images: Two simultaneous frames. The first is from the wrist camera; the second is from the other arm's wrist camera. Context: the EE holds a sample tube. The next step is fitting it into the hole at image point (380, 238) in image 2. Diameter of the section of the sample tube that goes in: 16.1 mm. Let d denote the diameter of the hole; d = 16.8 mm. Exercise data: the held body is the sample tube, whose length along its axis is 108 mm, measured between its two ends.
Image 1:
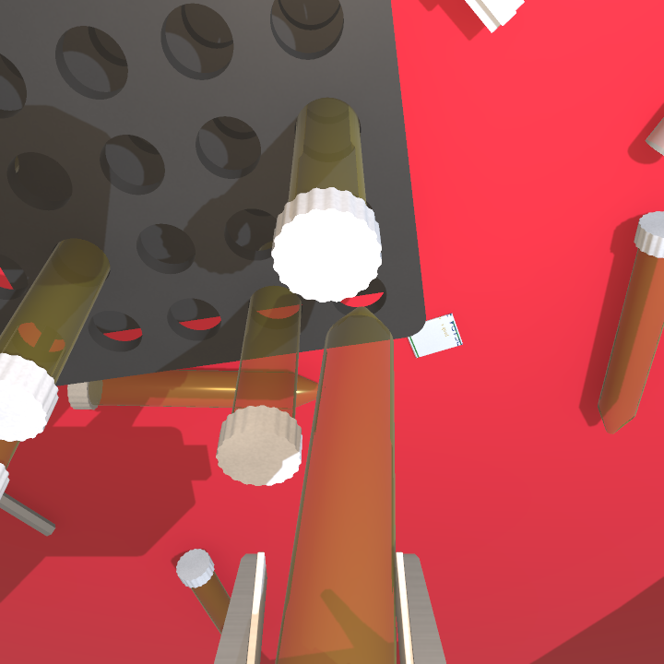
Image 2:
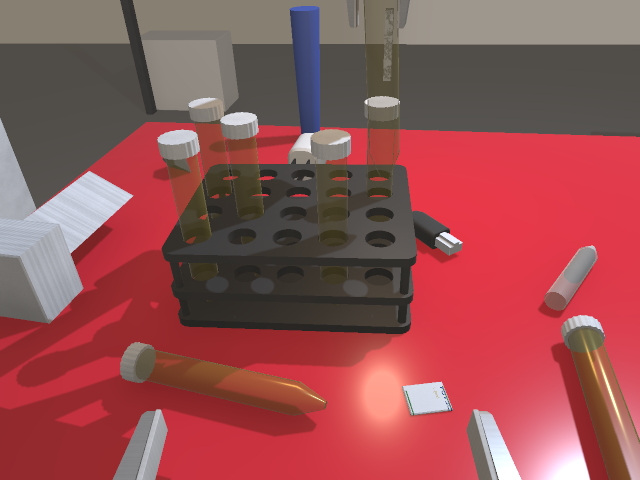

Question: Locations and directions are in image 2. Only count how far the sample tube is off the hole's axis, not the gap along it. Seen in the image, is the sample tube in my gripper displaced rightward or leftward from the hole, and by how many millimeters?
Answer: Rightward, 1 mm
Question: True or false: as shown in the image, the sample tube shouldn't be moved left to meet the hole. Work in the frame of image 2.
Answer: False
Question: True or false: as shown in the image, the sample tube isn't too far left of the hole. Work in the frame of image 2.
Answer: True
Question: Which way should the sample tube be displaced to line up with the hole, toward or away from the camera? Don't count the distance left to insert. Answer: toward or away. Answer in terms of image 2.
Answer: toward
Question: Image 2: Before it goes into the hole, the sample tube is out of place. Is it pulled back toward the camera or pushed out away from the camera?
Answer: Pushed out
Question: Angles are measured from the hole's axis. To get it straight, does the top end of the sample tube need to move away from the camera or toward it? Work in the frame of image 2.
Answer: Toward
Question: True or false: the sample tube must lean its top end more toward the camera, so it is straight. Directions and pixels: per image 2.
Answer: True
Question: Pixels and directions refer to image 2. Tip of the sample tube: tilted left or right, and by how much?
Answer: Right by 3°
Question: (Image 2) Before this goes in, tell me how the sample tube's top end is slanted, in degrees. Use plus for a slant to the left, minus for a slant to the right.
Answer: +3°
